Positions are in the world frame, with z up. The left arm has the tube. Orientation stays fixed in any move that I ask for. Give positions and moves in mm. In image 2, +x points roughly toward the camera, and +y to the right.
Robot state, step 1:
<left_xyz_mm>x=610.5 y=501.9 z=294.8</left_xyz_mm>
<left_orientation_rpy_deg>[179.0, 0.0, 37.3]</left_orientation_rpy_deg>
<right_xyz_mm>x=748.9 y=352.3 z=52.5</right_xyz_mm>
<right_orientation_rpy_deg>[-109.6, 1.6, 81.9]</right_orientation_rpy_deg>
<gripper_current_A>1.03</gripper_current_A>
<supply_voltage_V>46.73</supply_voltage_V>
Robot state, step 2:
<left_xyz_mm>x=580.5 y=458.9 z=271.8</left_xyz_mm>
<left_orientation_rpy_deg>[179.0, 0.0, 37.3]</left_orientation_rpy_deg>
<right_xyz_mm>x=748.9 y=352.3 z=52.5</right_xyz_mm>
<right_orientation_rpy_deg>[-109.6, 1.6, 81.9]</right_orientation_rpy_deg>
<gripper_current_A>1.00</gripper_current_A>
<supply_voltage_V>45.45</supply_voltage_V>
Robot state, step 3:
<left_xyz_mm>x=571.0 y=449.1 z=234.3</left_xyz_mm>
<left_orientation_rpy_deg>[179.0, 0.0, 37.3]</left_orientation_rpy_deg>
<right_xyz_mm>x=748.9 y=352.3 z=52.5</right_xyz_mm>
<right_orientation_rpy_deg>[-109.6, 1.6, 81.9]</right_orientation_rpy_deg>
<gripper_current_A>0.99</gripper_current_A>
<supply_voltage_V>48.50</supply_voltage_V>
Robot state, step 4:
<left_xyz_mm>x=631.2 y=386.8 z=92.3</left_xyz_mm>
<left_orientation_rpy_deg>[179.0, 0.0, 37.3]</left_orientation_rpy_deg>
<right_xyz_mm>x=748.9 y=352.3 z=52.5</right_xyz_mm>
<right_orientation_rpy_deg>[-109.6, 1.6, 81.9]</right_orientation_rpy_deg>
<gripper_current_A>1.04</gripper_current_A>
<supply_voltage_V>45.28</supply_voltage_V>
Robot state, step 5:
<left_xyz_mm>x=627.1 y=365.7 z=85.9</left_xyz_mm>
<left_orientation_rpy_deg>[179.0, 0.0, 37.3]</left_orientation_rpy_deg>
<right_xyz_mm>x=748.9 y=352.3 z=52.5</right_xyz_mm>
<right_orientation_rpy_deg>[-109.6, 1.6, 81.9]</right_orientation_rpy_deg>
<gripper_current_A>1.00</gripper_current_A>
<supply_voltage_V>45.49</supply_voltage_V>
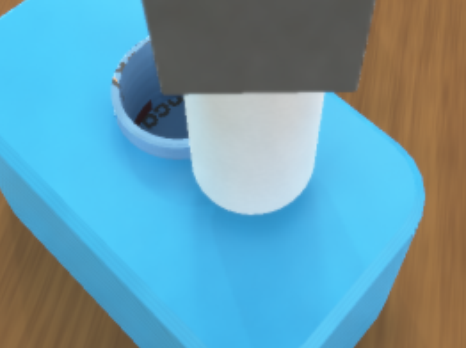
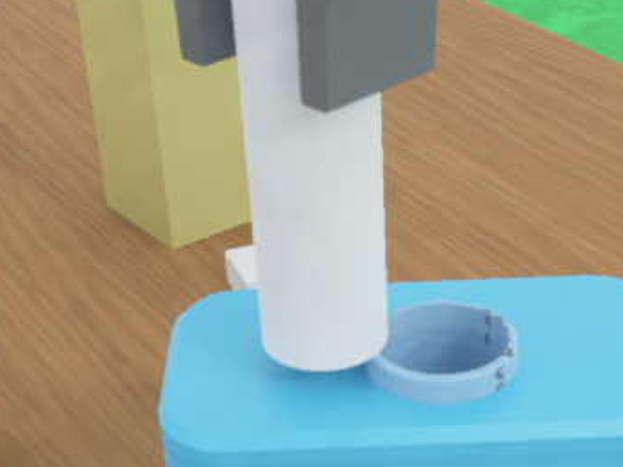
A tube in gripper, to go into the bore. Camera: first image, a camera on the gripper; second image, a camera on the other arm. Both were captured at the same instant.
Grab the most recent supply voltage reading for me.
45.49 V
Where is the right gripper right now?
x=748.9 y=352.3 z=52.5
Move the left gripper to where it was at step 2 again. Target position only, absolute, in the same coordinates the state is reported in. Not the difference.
x=580.5 y=458.9 z=271.8
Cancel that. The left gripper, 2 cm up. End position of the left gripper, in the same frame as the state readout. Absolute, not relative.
x=627.1 y=365.7 z=105.9
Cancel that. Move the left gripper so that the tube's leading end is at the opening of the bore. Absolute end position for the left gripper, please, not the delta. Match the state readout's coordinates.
x=630.2 y=381.8 z=85.7
